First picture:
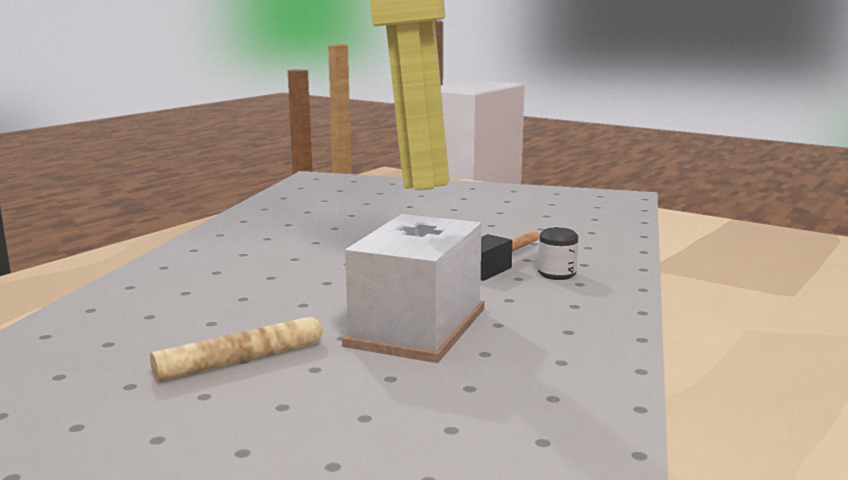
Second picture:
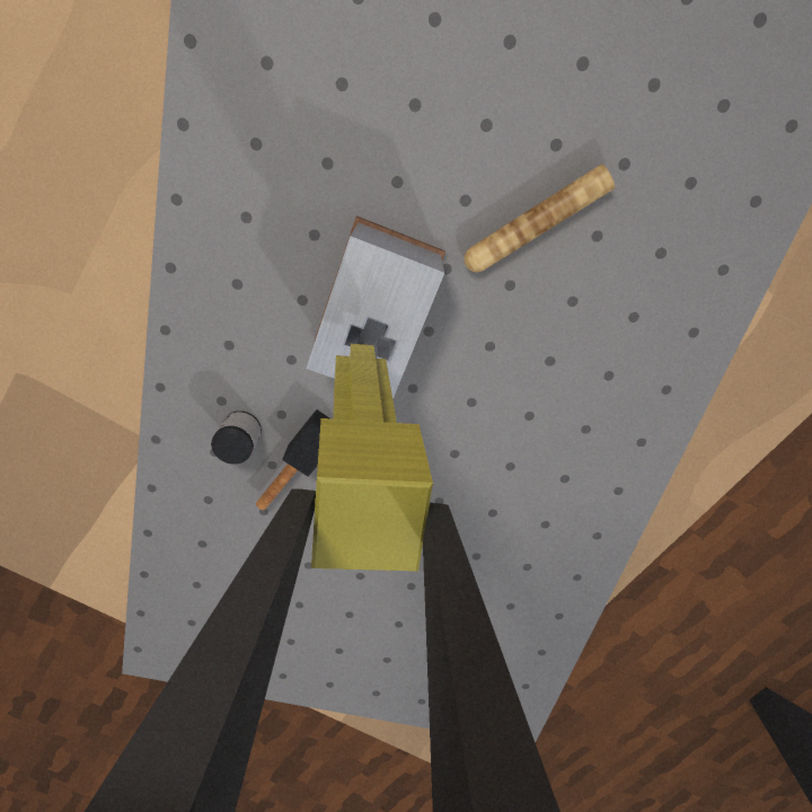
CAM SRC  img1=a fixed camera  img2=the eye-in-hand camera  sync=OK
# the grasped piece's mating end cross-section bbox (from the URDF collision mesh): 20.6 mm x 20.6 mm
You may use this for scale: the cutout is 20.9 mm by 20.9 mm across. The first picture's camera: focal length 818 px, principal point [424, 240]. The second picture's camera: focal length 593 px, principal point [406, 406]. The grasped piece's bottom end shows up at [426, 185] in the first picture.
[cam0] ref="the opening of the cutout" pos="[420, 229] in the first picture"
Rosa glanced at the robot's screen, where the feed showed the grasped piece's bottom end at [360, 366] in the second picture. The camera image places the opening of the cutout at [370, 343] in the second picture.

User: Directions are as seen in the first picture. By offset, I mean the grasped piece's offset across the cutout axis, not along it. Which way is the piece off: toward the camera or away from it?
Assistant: Away from the camera, 3 mm.

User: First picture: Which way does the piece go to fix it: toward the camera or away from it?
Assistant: Toward the camera, 3 mm.

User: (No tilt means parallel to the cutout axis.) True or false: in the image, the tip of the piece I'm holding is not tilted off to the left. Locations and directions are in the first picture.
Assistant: True

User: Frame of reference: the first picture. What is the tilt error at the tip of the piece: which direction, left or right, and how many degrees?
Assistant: Right, 6°

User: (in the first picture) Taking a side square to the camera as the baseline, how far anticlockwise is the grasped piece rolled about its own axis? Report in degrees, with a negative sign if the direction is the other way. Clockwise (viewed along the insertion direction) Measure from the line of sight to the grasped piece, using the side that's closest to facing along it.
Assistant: -8

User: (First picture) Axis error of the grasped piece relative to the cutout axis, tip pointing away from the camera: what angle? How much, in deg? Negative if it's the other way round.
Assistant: -2

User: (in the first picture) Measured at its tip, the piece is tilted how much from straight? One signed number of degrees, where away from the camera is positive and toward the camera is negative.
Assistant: -2°

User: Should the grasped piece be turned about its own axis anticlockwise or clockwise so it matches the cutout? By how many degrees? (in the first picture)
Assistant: clockwise, 14°

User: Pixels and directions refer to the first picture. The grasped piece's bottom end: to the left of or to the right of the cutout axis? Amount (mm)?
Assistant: right, 3 mm
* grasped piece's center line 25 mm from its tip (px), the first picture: [421, 132]
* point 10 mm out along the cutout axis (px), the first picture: [420, 208]
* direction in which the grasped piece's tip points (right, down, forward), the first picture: [0.10, 0.96, 0.26]
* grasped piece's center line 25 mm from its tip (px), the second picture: [361, 392]
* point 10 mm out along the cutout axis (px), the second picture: [368, 351]
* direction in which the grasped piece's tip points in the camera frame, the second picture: [-0.09, -0.45, 0.89]
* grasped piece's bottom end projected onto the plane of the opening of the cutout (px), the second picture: [363, 350]
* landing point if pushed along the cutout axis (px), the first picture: [426, 227]
